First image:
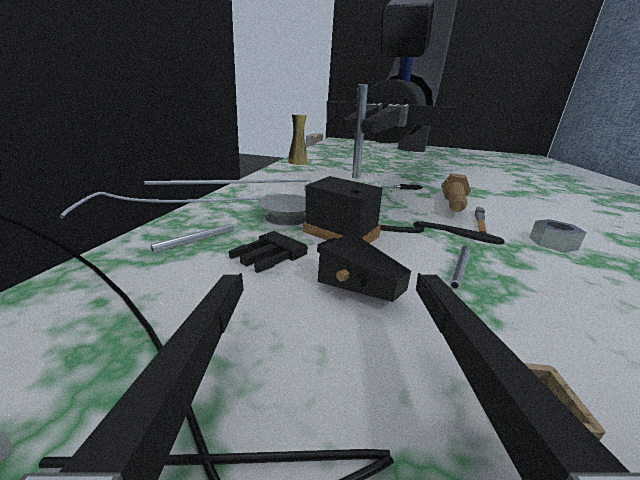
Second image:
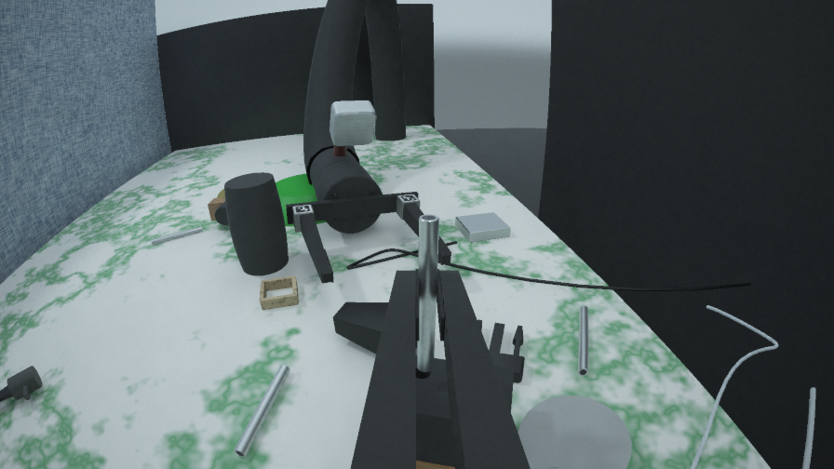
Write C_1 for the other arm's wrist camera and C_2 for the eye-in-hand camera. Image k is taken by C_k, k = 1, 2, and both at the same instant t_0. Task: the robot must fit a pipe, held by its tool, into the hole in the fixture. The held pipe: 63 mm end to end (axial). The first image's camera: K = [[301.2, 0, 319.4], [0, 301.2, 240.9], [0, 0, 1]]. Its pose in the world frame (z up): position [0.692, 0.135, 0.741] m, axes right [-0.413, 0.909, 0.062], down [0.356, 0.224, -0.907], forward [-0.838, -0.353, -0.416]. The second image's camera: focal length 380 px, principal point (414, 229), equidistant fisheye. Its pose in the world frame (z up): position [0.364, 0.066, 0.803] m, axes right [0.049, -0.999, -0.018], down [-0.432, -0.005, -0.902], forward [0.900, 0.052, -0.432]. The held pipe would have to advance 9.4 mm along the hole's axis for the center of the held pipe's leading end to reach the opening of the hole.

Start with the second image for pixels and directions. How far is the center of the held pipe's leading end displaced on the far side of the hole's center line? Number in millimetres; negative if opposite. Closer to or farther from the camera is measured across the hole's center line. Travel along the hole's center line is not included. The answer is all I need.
-6.6

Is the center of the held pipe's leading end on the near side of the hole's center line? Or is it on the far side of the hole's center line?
near side
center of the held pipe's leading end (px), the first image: (356, 177)
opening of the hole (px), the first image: (354, 191)
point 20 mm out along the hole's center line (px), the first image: (356, 165)
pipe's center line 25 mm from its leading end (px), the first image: (358, 143)
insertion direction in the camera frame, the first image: [-0.02, 0.88, 0.47]
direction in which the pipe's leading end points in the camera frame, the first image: [-0.01, 0.88, 0.47]
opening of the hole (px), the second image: (421, 372)
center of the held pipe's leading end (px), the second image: (425, 366)
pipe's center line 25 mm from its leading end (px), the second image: (426, 315)
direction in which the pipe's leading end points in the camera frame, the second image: [0.00, 0.93, 0.36]
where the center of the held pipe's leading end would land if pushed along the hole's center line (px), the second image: (425, 383)
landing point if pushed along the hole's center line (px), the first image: (355, 189)

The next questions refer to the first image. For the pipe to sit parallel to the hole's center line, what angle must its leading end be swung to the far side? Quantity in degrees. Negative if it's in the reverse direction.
0.1
